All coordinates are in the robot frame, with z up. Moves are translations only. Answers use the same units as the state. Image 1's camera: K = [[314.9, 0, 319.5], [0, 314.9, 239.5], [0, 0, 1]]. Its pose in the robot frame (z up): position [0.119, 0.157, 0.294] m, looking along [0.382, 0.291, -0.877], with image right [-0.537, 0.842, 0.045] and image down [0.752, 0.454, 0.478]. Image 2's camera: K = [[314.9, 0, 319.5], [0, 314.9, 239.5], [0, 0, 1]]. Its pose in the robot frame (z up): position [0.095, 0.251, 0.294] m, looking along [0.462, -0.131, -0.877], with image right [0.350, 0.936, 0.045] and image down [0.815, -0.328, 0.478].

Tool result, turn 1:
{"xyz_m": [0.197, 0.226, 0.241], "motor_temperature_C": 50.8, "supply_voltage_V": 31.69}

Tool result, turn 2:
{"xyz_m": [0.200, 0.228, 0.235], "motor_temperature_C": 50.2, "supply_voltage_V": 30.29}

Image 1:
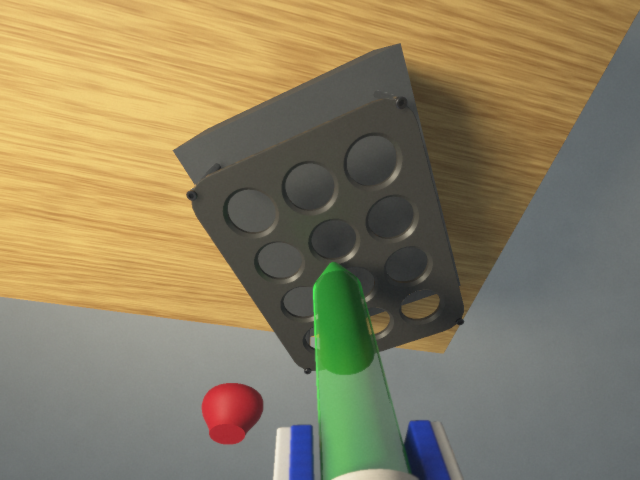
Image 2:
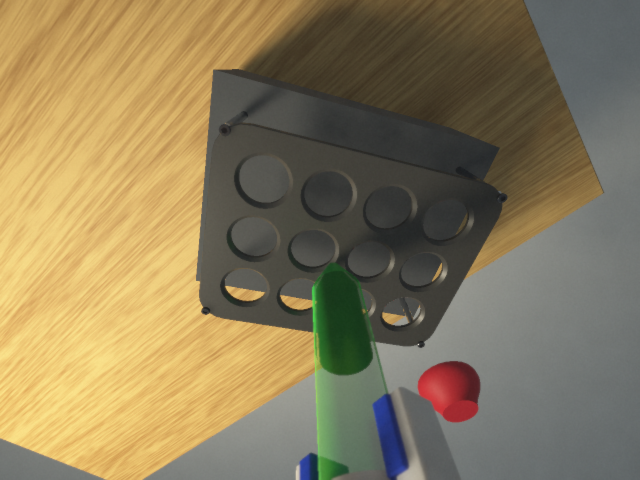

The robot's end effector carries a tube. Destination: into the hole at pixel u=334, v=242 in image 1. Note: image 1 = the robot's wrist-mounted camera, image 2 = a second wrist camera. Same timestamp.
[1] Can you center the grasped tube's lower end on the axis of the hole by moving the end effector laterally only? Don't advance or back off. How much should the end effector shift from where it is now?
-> [-0.013, -0.008, 0.000]

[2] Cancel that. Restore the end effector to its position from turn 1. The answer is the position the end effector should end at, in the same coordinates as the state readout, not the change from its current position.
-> [0.197, 0.226, 0.241]
